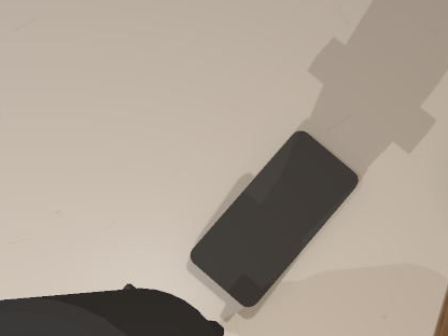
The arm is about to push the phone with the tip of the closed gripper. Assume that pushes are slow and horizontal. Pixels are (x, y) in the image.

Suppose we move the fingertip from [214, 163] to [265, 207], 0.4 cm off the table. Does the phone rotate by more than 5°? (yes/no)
no
